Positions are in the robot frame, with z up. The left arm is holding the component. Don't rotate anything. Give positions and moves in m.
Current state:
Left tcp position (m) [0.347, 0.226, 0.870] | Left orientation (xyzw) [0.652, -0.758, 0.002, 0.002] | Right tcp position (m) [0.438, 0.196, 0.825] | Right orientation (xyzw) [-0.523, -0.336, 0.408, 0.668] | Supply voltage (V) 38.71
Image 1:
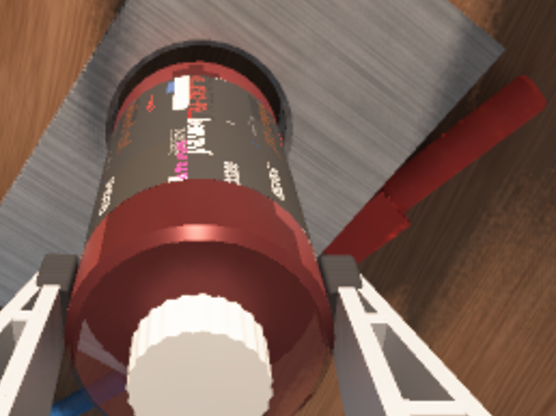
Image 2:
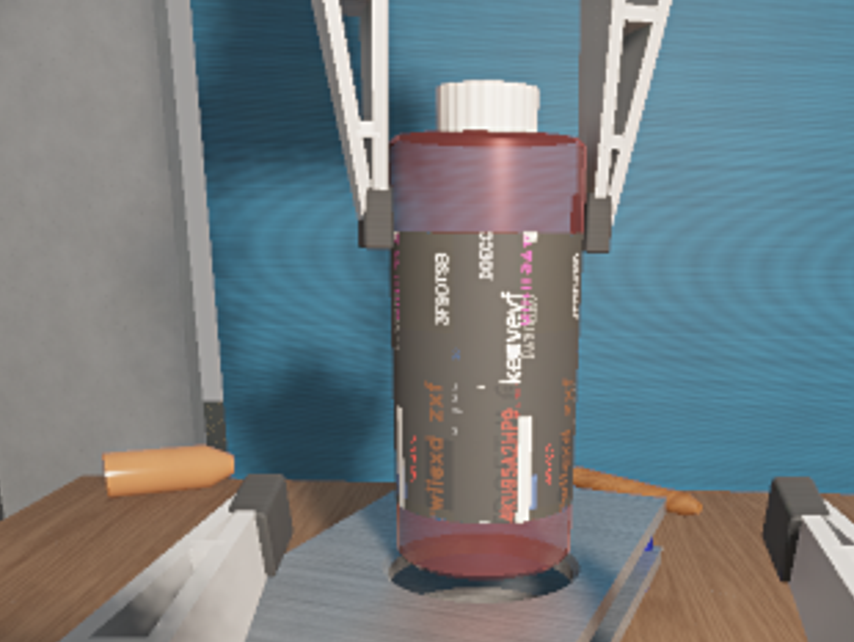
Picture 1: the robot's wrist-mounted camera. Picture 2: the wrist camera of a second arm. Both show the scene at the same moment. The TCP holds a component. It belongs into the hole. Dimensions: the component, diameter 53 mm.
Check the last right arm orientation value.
[-0.523, -0.336, 0.408, 0.668]

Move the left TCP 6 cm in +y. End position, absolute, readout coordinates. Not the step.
[0.347, 0.286, 0.870]
